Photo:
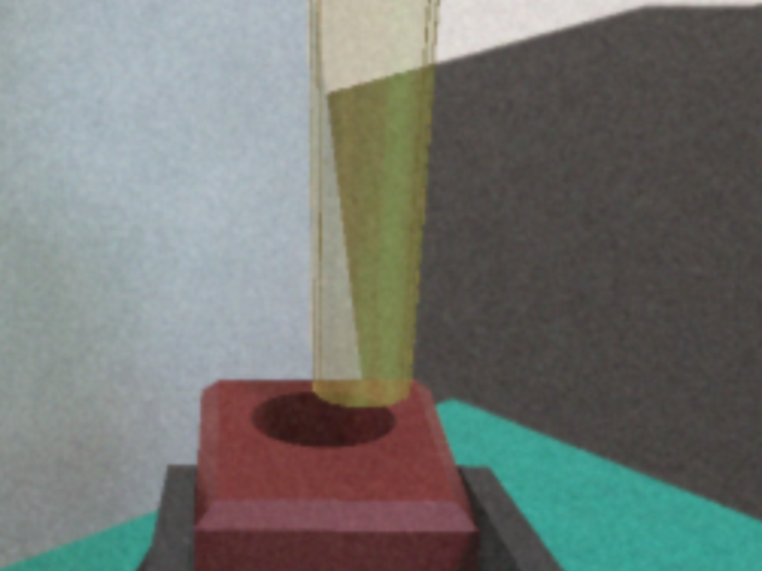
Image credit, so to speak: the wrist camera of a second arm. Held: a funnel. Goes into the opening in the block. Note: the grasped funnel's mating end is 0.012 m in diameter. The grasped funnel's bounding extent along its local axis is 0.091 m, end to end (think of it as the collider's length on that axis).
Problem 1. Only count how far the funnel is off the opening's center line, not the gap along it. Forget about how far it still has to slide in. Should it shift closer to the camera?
No

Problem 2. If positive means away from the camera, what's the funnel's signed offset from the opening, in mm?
-8 mm

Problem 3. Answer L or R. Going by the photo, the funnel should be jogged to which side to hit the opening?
L

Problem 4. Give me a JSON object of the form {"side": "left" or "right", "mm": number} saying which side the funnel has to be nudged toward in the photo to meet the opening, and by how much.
{"side": "left", "mm": 4}

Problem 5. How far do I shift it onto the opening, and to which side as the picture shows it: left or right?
4 mm to the left
